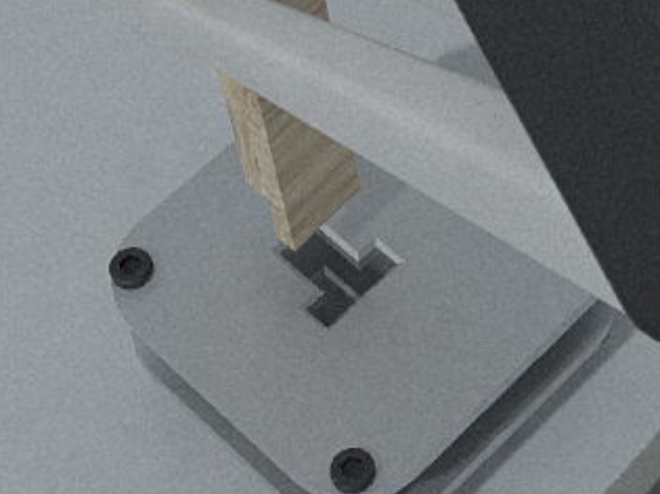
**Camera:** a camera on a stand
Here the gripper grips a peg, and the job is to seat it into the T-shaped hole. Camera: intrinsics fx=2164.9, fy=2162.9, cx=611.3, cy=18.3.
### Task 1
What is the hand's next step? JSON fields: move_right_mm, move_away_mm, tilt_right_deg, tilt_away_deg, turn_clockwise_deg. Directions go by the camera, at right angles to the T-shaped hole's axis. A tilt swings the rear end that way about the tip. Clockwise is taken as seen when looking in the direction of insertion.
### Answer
{"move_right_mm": 2.4, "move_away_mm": -5.7, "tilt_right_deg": 0, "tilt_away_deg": 0, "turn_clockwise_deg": 2}
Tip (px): (295, 194)
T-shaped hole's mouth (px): (328, 264)
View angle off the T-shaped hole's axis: 29°
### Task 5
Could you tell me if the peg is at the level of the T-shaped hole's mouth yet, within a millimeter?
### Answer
No
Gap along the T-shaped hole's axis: 11.4 mm
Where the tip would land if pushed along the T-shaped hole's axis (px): (304, 234)
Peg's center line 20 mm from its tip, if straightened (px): (277, 119)
